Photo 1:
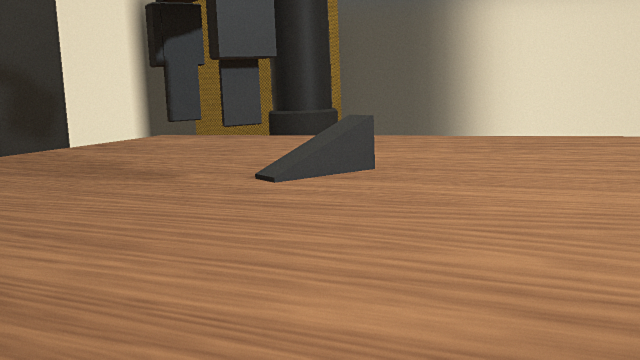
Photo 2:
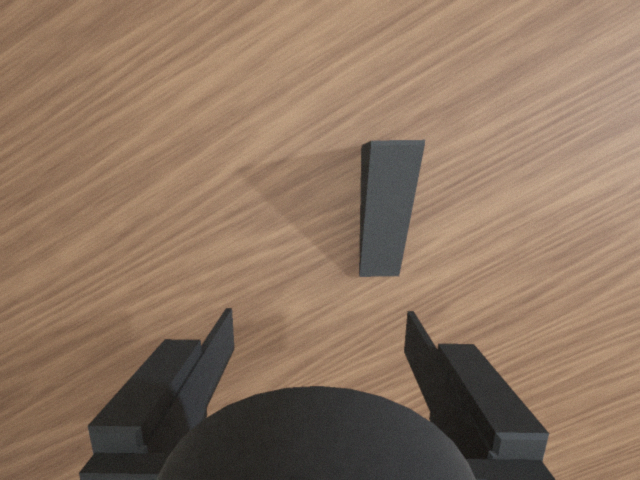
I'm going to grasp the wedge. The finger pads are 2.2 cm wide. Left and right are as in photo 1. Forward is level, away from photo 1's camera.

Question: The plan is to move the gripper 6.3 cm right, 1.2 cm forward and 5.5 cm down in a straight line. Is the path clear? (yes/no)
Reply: no
